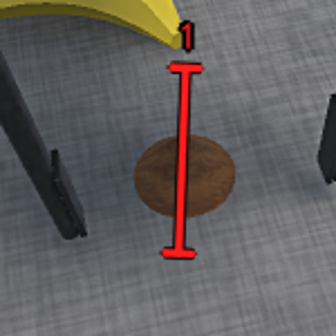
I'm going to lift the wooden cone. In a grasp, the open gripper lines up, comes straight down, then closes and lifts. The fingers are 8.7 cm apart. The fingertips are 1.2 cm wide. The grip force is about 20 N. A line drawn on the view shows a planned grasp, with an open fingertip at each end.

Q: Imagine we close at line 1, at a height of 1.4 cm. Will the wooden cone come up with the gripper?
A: No
